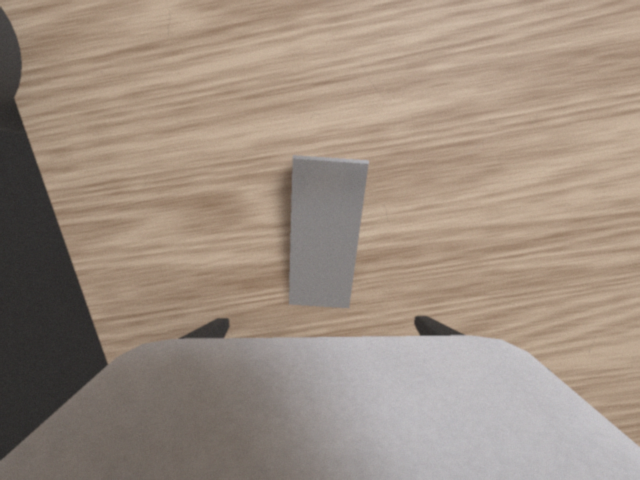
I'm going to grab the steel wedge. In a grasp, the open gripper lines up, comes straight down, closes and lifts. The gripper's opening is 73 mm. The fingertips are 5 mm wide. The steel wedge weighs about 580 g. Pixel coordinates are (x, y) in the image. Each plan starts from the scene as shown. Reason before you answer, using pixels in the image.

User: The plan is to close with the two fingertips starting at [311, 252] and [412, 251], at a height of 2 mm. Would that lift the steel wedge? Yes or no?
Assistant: Way in: a finger hits the steel wedge at [309, 253].
Answer: No

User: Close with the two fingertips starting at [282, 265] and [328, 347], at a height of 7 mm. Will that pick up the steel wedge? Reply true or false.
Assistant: Way in: clear.
The fingers overlap it by 2 mm from their tips.
They only catch its edge, so the first finger pushes it aside.
Answer: false
